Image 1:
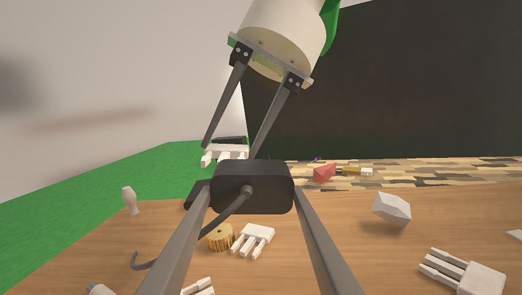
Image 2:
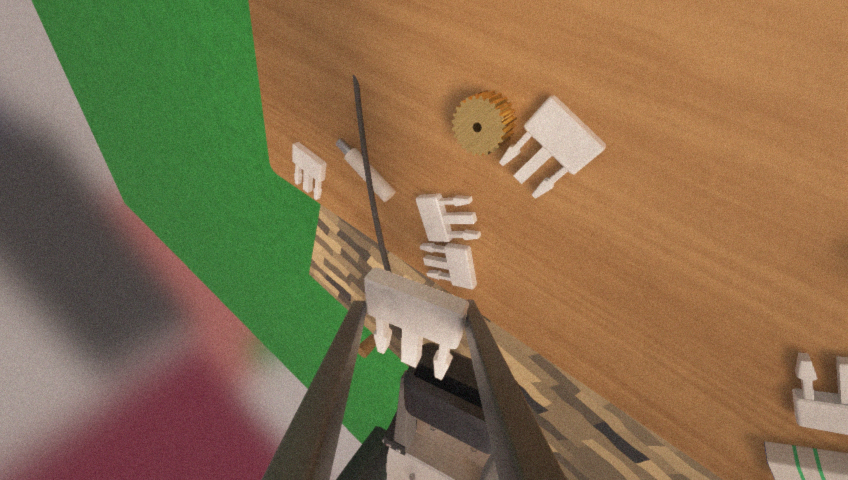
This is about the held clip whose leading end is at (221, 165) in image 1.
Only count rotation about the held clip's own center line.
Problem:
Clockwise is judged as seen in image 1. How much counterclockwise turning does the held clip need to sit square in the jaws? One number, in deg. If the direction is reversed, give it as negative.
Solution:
-25
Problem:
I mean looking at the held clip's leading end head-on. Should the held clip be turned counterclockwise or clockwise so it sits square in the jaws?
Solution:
Clockwise
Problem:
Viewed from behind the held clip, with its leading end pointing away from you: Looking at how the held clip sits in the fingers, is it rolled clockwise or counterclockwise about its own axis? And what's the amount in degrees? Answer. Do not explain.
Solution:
Clockwise, 25°
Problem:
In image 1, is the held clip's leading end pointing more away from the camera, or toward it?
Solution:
Toward
